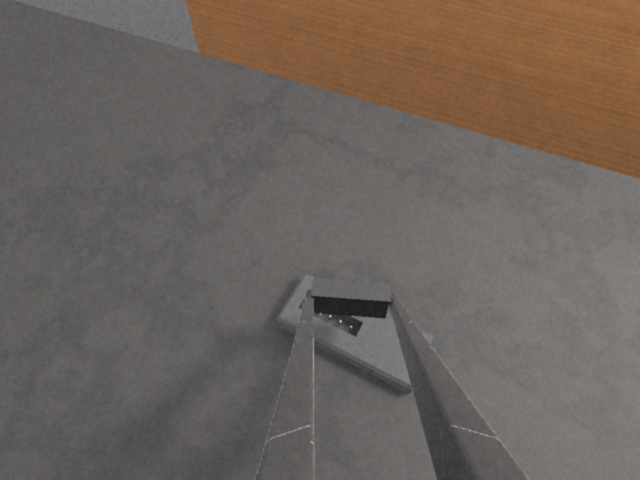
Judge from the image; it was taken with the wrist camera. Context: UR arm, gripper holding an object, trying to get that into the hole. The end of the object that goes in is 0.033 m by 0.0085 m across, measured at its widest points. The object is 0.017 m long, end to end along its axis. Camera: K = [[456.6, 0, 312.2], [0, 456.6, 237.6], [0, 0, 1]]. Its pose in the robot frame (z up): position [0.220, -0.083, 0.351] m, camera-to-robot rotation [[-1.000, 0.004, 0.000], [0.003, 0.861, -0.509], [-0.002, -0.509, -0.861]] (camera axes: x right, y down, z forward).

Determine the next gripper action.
Tilt the object's rear end 3.0° right and 5.5° closer to the camera, pivoting on its lower end. Turn it 22.2° clockwise, as seen from its rear end. Shift the object 9.1 mm left and 4.3 mm farther from the camera. Then slide it straight in.
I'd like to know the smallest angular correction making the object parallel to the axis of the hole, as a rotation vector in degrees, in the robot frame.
[-6, -2, 0]
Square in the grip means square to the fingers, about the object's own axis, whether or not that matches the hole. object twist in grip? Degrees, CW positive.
+6.0°
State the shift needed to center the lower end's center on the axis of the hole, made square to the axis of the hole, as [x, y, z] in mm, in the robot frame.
[8.4, -5.6, 0.0]
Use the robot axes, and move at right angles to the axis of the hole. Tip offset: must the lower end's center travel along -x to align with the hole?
No
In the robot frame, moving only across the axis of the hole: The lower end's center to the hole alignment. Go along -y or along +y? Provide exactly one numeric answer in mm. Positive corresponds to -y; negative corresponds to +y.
5.6
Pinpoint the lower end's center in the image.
(350, 307)
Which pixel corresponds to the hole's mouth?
(330, 315)
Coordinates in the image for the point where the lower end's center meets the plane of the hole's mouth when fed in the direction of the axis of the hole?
(347, 325)
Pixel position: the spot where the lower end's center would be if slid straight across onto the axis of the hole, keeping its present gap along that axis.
(332, 296)
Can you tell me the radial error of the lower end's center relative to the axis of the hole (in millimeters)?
10.1 mm
